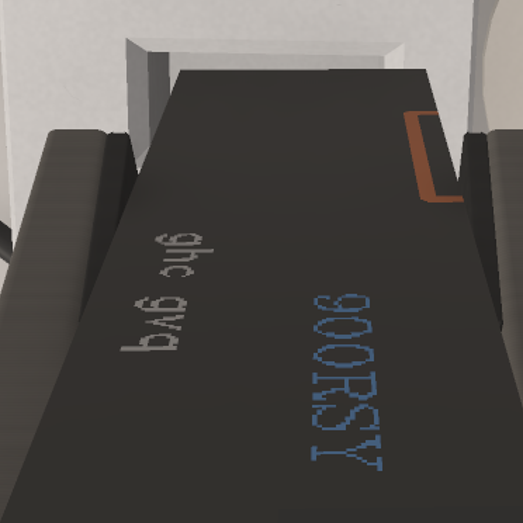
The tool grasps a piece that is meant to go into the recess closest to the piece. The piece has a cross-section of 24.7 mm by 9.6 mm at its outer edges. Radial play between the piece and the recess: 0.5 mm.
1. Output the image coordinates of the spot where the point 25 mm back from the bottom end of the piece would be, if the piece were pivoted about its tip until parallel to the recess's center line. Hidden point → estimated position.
(295, 199)

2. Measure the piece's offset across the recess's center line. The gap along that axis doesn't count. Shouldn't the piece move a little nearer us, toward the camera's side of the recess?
No

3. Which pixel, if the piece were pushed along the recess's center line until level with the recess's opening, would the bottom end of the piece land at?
(305, 92)

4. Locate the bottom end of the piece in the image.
(303, 114)

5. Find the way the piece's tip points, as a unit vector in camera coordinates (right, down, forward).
[-0.02, -0.31, 0.95]

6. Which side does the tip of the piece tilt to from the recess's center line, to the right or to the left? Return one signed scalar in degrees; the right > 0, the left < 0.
-1

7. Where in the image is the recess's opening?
(265, 106)

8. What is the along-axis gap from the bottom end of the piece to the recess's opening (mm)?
8.2

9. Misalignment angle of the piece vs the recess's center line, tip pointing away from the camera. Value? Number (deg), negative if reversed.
-1

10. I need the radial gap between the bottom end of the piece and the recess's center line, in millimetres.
4.7
